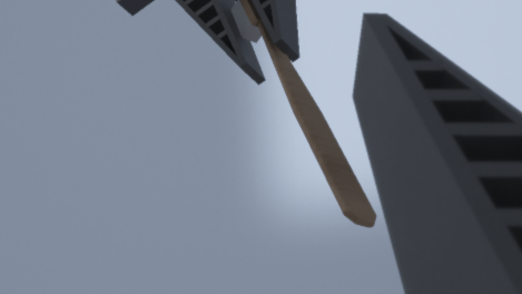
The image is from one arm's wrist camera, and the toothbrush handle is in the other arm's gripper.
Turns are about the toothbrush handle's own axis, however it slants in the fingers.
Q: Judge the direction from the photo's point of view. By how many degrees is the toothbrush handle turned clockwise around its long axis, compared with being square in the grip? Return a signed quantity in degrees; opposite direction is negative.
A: -21

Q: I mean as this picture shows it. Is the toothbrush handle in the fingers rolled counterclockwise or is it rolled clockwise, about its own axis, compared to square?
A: Counterclockwise

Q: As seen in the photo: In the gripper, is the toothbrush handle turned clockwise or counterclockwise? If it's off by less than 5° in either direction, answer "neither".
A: Counterclockwise
